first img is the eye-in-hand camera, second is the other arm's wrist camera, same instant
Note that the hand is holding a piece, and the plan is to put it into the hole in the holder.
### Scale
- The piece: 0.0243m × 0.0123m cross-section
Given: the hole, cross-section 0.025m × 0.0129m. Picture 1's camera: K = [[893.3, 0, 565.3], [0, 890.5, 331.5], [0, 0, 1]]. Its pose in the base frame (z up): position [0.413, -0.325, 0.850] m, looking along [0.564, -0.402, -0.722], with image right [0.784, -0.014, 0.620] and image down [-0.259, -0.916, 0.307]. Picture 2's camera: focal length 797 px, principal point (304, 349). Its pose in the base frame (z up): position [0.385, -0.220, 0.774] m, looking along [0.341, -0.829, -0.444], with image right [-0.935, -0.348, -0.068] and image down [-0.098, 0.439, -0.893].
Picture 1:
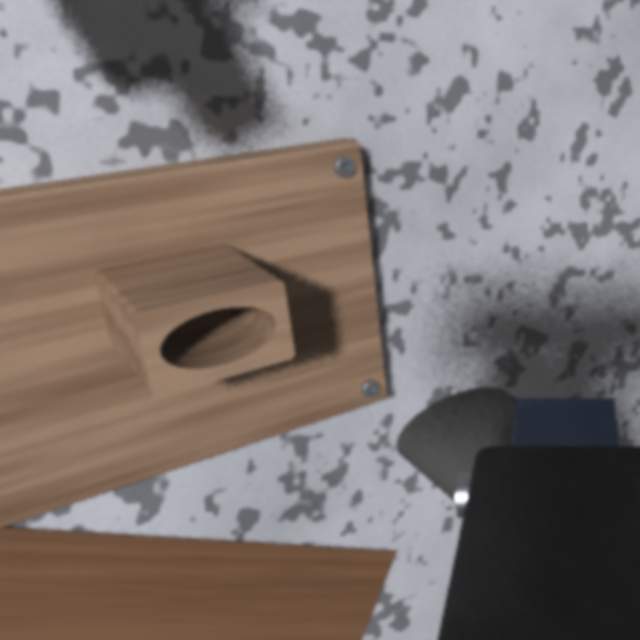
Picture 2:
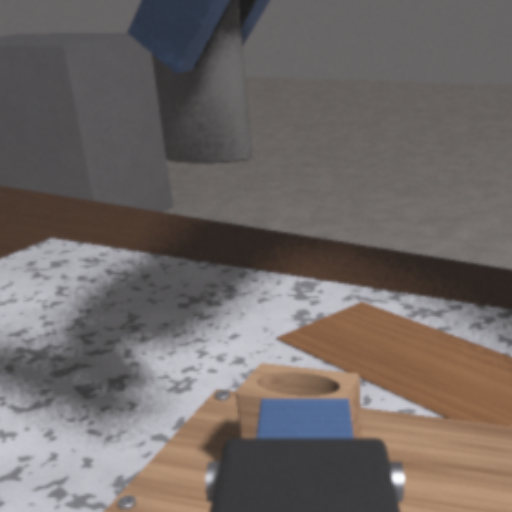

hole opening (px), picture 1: (220, 337)
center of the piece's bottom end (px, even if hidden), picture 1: (455, 422)
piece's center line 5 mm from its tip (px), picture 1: (471, 434)
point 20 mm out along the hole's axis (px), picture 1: (254, 368)
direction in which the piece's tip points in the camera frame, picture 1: [-0.63, -0.34, 0.70]
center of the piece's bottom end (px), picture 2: (208, 158)
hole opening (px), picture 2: (298, 383)
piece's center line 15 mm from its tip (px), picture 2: (201, 98)
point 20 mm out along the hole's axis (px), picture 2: (292, 319)
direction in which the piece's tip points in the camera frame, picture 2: [0.07, 0.91, 0.41]
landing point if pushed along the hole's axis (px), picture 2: (235, 374)
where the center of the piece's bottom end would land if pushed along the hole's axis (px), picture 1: (308, 317)
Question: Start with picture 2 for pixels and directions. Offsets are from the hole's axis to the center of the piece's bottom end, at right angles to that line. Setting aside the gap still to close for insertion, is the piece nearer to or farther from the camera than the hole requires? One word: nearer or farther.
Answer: farther
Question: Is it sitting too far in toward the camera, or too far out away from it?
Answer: Too far out away from it
